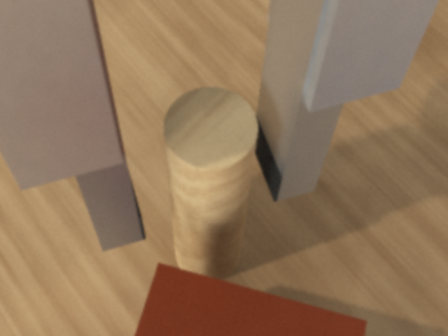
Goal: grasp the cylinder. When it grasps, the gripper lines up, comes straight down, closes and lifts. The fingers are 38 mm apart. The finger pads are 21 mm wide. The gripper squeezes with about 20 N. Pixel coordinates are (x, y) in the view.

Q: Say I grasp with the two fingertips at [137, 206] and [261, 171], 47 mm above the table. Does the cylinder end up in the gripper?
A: Yes.
